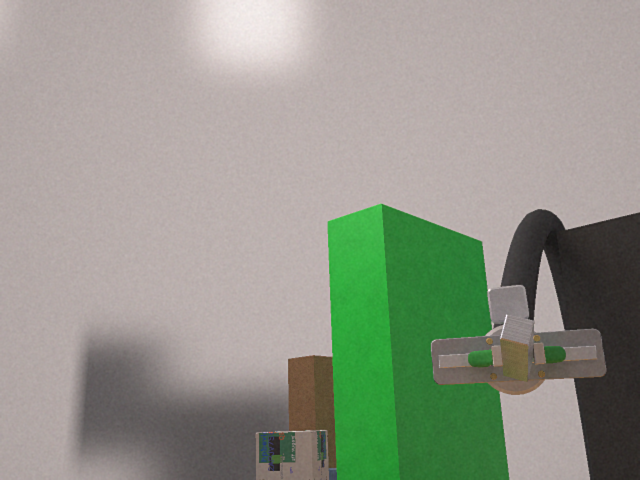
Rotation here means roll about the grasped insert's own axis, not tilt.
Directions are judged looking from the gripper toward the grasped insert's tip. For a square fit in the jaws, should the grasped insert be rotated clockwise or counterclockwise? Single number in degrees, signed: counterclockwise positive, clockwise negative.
-20

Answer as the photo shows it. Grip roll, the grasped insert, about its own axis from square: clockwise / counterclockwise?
clockwise

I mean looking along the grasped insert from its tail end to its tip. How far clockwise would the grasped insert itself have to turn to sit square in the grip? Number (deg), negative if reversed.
20
